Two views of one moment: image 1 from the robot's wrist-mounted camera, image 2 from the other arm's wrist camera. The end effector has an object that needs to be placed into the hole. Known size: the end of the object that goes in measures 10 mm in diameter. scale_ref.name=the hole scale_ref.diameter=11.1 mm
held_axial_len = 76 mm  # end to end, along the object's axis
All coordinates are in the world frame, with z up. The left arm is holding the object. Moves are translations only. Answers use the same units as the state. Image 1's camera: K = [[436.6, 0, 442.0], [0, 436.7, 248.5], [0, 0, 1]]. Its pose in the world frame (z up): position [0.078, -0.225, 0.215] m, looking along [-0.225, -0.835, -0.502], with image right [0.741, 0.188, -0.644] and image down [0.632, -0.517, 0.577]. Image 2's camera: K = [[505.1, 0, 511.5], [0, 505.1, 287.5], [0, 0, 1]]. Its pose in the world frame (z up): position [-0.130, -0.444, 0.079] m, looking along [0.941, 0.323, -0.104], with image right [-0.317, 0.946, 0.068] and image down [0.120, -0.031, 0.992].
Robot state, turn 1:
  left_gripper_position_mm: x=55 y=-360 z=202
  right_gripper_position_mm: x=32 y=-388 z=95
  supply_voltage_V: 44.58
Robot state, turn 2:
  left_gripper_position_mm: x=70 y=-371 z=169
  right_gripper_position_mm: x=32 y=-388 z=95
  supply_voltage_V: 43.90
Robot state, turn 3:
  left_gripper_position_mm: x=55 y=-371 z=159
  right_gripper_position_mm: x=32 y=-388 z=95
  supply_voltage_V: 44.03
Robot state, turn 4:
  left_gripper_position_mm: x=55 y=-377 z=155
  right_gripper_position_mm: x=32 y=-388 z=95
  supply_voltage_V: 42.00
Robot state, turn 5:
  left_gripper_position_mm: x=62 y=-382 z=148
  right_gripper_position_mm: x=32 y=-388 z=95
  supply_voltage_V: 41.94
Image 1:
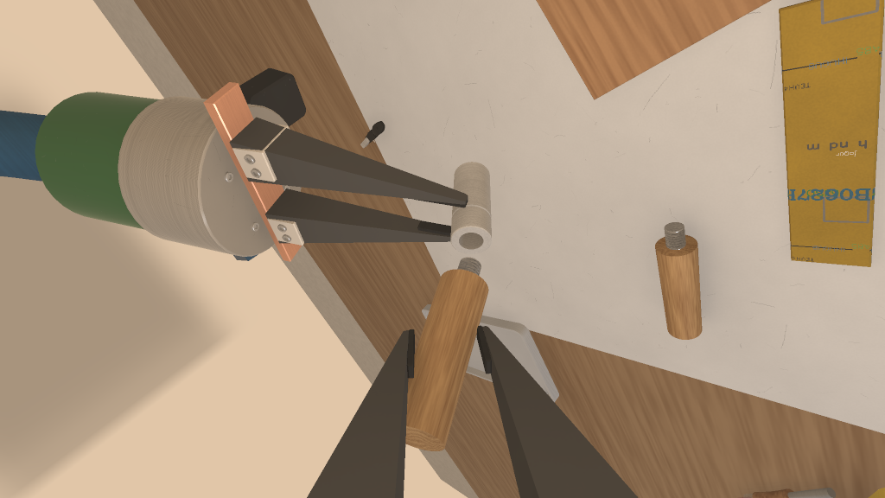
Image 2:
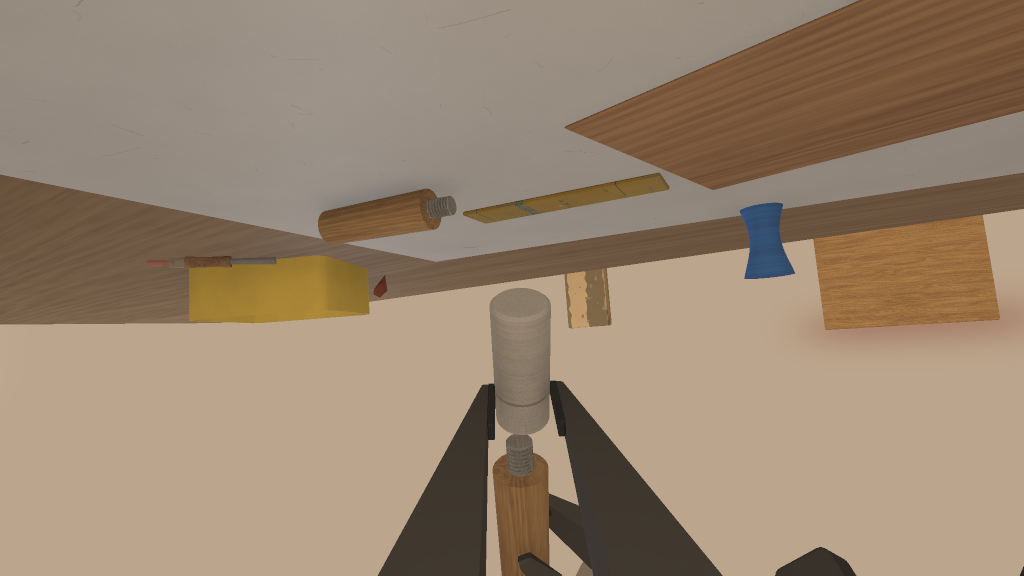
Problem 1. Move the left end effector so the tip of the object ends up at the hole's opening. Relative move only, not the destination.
x=-8 y=-1 z=-10
